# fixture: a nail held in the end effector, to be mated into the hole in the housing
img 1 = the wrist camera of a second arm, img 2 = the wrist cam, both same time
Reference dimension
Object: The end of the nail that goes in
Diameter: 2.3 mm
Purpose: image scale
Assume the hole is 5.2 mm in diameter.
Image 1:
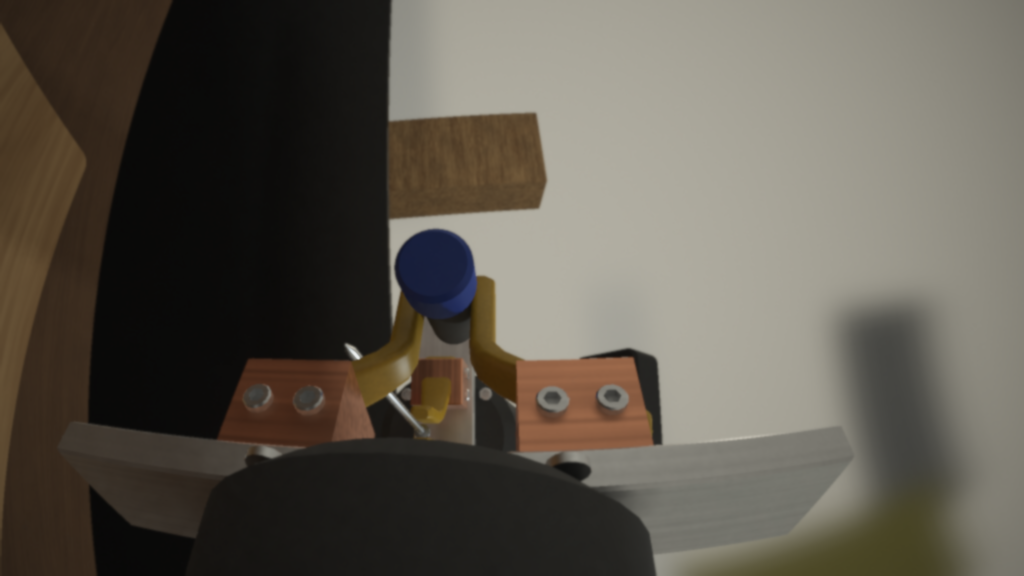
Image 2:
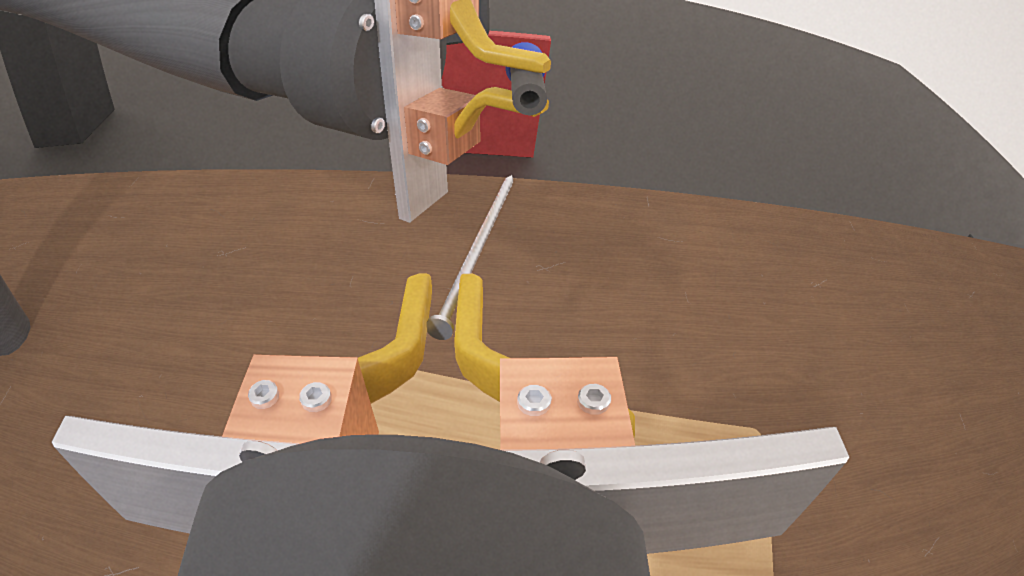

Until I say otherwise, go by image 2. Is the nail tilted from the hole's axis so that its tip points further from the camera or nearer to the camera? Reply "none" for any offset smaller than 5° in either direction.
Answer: further
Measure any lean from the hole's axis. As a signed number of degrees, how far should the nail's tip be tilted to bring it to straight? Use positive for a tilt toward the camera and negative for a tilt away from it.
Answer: +7.2°
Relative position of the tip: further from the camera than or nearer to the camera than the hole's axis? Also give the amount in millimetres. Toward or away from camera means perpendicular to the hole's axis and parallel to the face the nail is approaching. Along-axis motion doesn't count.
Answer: further, 23 mm
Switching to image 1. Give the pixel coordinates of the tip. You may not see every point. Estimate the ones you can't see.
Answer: (345, 344)
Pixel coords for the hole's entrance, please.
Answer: (454, 323)
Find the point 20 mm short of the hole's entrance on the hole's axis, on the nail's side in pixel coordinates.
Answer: (461, 344)
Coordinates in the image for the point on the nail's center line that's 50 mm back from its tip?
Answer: (408, 416)
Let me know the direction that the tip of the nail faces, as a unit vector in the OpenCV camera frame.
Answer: [-0.10, -0.52, -0.85]
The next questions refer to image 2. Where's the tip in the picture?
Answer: (511, 176)
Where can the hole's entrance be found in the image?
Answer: (529, 99)
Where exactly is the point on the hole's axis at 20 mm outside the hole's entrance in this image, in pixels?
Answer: (534, 132)
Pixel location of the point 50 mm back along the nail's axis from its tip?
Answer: (464, 275)
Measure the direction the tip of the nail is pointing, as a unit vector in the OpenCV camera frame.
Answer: [0.19, -0.58, 0.79]
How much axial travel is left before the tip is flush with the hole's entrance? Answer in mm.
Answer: 0 mm
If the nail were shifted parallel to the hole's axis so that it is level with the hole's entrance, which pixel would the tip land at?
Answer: (511, 175)
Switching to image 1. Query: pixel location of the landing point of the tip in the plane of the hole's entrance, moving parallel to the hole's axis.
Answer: (344, 344)
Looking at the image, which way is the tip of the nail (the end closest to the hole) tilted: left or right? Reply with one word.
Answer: left
